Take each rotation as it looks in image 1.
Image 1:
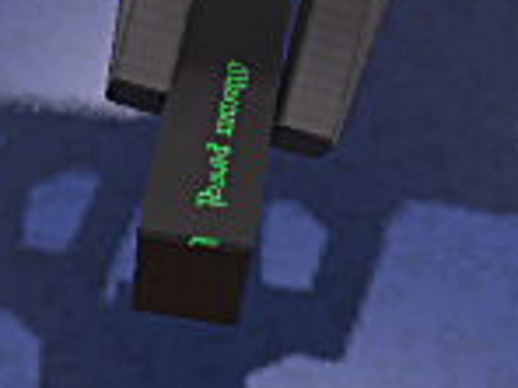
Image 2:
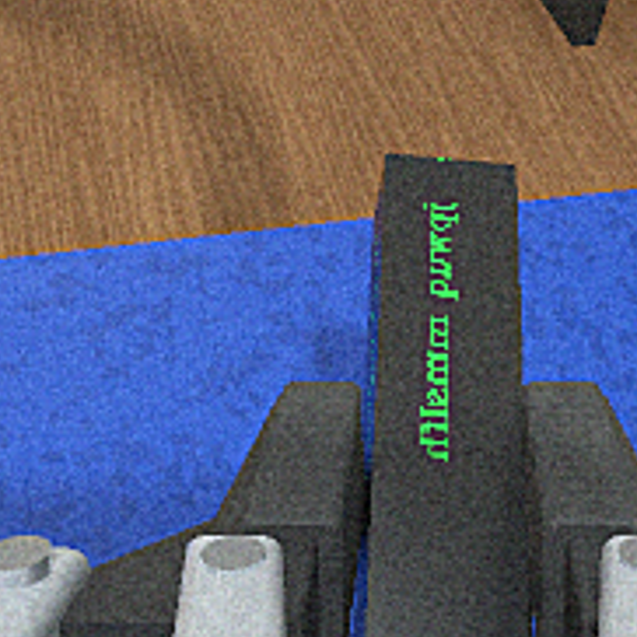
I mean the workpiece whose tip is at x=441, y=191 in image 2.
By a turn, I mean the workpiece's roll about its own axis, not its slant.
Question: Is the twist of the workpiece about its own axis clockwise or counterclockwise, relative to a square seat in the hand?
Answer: Counterclockwise

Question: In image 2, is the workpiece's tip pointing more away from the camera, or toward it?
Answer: Away
